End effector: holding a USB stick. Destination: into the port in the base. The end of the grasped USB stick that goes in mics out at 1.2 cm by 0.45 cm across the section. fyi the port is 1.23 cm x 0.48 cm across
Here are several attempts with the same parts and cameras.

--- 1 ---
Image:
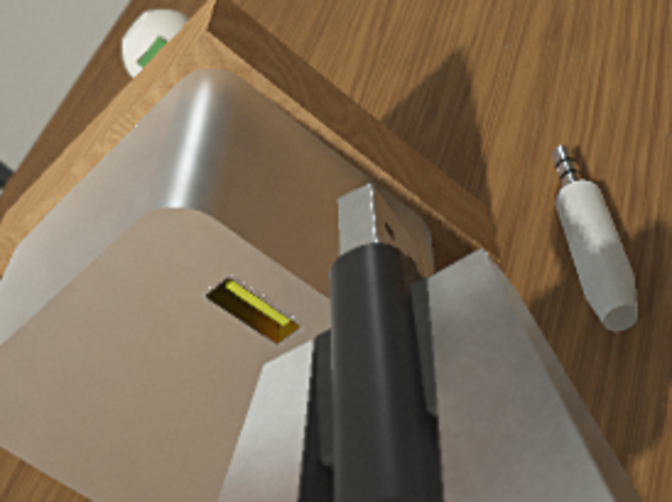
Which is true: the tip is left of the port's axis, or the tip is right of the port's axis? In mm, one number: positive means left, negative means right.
-14.8
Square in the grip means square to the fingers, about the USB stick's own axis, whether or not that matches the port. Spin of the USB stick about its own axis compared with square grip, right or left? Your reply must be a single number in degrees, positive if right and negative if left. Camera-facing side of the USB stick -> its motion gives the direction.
5
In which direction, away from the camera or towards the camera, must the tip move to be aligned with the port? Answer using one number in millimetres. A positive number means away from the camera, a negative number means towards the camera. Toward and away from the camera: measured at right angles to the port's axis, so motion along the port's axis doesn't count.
16.7

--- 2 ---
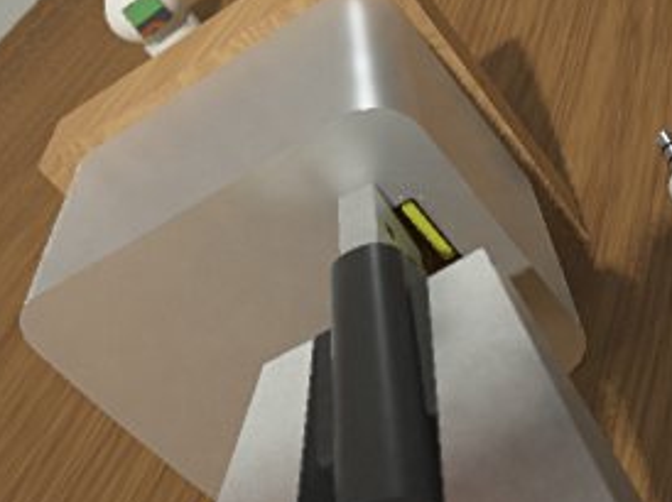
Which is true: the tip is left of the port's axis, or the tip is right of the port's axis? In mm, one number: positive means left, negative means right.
4.8
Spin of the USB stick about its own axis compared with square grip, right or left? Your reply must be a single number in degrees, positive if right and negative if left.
5
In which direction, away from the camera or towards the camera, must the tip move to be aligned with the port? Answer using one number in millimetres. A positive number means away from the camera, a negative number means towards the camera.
3.1

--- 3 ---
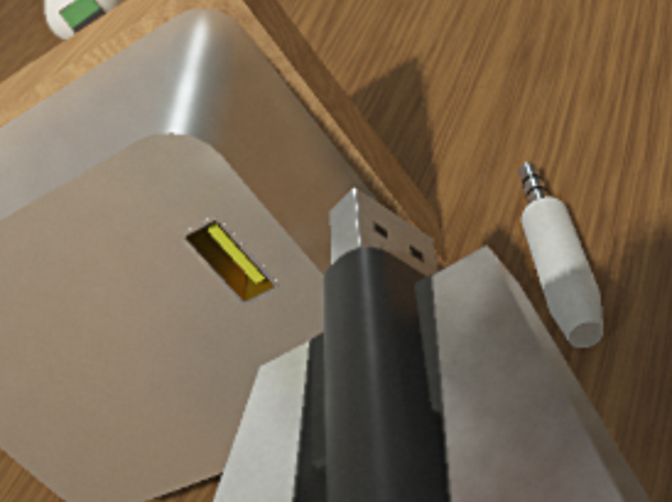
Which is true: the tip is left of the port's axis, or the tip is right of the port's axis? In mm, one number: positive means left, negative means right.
-17.6
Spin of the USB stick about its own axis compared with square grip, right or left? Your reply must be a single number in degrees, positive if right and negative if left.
-15
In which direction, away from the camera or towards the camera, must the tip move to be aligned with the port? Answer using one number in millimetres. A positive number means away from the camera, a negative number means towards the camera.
7.0

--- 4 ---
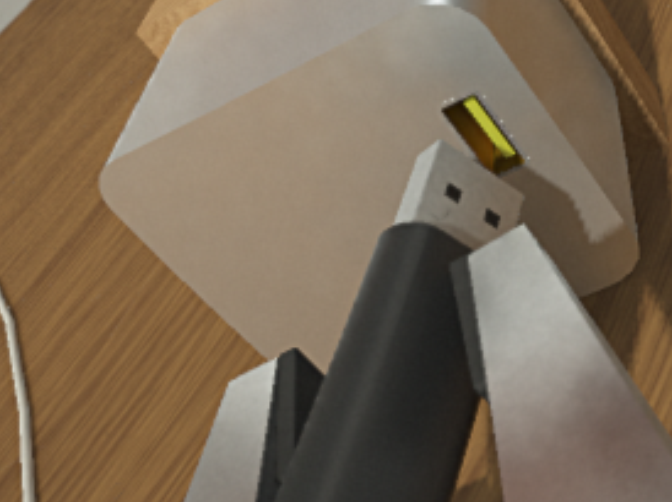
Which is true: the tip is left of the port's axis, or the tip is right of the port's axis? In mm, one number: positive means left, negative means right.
1.2
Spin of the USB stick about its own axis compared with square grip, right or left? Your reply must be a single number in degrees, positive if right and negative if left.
-21
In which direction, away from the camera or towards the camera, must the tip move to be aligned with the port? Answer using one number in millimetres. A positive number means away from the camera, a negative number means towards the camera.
2.1

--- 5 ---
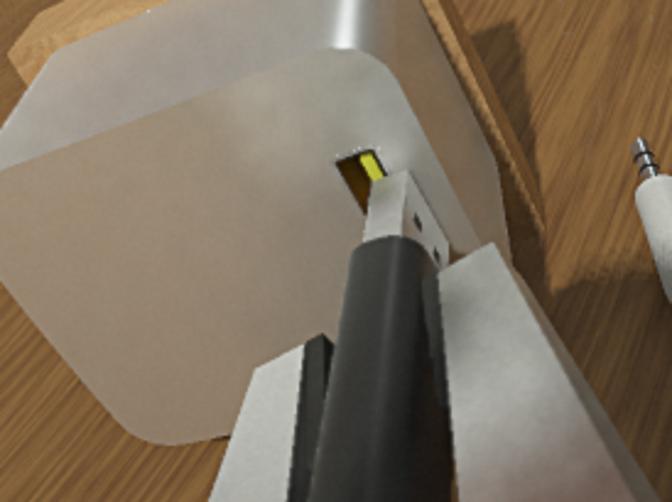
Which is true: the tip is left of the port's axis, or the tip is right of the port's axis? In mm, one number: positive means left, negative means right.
-4.0
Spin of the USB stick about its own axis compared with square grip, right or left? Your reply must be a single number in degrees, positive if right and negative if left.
9
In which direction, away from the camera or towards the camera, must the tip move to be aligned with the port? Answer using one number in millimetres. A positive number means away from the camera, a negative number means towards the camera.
-2.3

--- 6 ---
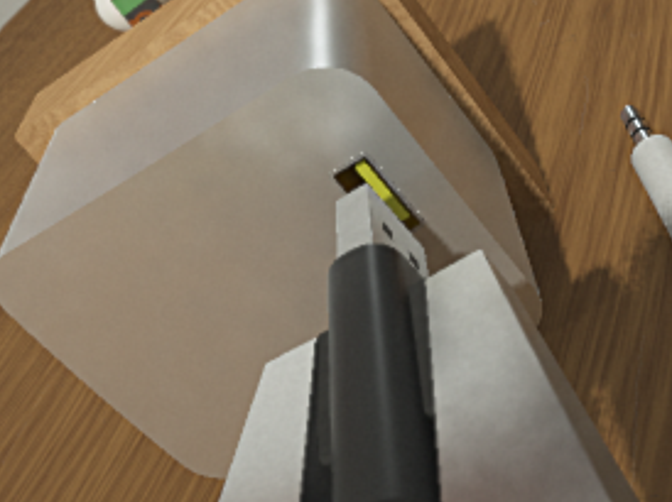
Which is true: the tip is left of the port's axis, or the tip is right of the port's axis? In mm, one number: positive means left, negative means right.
0.0
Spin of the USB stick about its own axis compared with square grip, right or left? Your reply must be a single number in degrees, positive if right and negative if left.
0
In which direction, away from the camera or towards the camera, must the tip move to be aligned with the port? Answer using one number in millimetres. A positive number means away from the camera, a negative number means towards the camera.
0.0

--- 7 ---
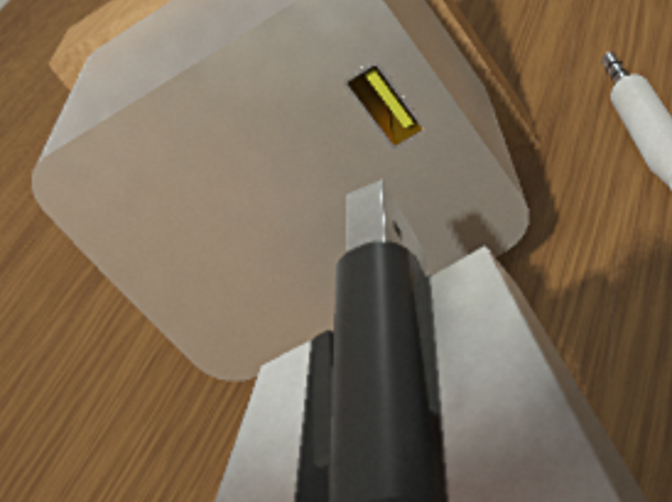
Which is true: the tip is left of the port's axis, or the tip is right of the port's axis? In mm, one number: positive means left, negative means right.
1.7
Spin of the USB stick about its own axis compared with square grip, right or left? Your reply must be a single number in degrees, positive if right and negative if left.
9
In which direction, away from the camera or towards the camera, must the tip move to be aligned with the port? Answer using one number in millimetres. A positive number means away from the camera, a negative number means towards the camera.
-2.2

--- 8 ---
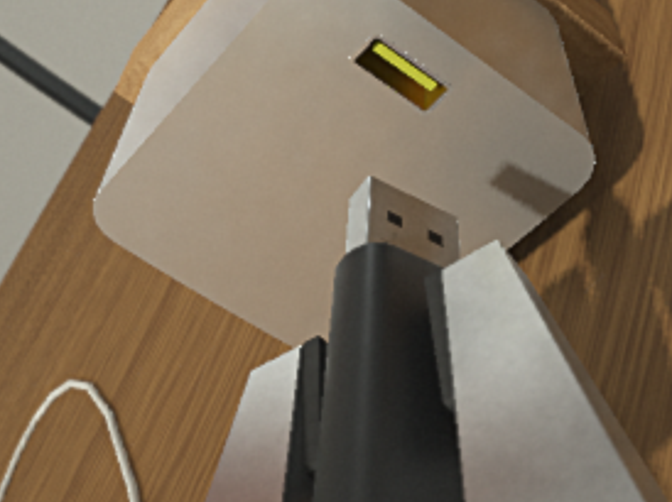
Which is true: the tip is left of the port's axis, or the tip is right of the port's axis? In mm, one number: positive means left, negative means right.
-0.3
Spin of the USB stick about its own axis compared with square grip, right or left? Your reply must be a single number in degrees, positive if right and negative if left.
-24
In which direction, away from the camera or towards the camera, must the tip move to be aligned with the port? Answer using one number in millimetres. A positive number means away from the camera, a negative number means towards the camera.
-5.2
